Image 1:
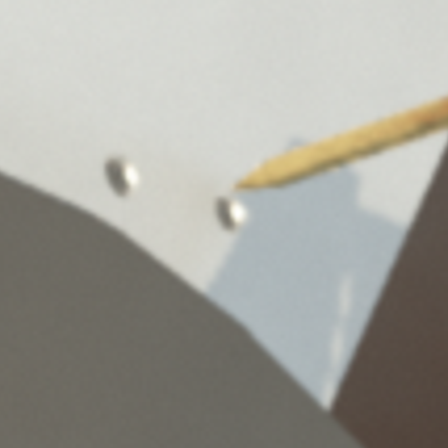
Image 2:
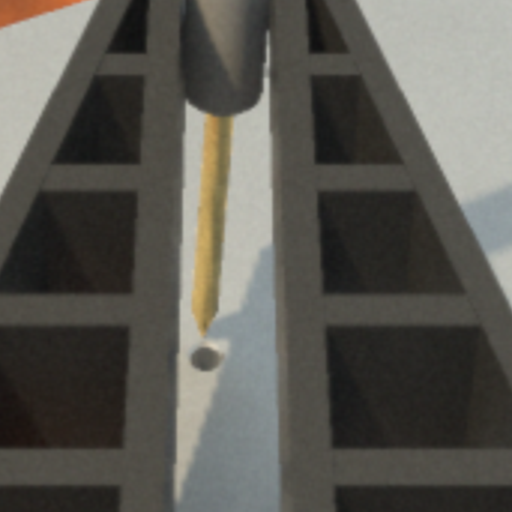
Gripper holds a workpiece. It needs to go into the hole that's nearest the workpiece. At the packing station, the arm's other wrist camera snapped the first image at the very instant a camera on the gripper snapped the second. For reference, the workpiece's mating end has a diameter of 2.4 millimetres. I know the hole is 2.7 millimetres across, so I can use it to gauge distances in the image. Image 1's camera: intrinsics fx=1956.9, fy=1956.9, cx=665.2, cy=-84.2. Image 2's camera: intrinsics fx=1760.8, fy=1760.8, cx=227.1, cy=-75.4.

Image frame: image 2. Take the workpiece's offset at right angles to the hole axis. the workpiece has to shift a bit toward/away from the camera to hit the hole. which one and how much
toward, 2.3 mm
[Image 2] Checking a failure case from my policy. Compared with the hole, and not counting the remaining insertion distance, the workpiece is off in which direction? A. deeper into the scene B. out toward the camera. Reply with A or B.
A
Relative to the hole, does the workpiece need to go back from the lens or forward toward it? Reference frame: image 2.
Forward toward the lens, 2.3 mm.
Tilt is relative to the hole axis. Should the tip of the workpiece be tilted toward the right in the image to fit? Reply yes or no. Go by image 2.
yes
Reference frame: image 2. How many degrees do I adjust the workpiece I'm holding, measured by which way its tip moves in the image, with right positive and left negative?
2.3°
